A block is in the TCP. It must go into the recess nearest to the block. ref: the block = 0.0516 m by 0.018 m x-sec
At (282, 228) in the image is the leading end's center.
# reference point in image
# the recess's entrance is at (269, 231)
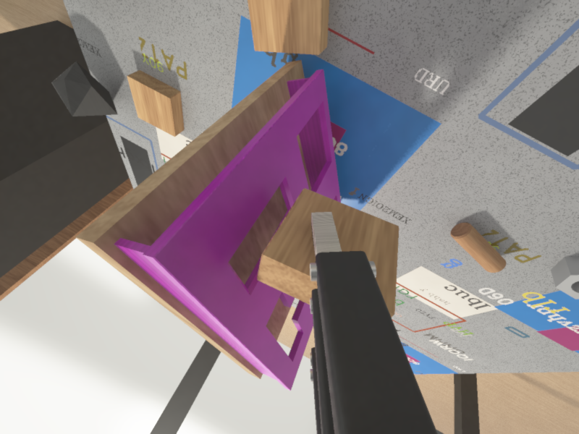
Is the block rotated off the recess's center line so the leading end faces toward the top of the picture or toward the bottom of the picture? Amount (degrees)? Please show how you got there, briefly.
Leading end at (282, 228)
50 mm back along its center line: (381, 271)
If it were straight, that would be at (392, 246)
The difference has a component of 28.1 px toward the bottom of the picture
At about 2.35 px/mm, that's 28.1 / 2.35 = 12.0 mm
Its rear end leans asin(12.0 / 50) = 14° that way, so its leading end points toward the top of the picture
=> 14 deg up
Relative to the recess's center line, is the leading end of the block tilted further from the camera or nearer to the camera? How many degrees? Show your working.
If it were straight, the block would be seen about 63° from end-on
It's seen about 82° from end-on
Its rear end leans 82 - 63 = 19° further from the camera, so its leading end points nearer to the camera
=> 19 deg nearer
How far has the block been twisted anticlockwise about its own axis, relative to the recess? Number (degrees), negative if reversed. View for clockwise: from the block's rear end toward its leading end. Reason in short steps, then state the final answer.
Across its leading end, its midline runs from (259, 266) to (299, 201)
Matched to the recess, that would run from (258, 271) to (300, 195)
So it's rolled about 10° clockwise
=> -10
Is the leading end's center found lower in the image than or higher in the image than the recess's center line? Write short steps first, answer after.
Leading end at (282, 228), recess at (269, 231)
Gap along the axis ≈ 11.7 mm
Pushed straight in, it lands at (262, 225)
Its miss has a component of 5.4 px toward the top of the picture
Scale that way ≈ 1.92 px/mm
Offset = 5.4 / 1.92 = 2.8 mm
=> higher
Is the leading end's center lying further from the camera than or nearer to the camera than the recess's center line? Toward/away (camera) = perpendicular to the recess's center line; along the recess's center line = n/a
nearer
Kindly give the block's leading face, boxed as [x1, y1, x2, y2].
[257, 189, 302, 277]
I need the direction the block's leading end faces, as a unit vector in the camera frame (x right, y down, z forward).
[-0.91, -0.39, 0.14]
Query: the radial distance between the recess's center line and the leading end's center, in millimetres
8.6
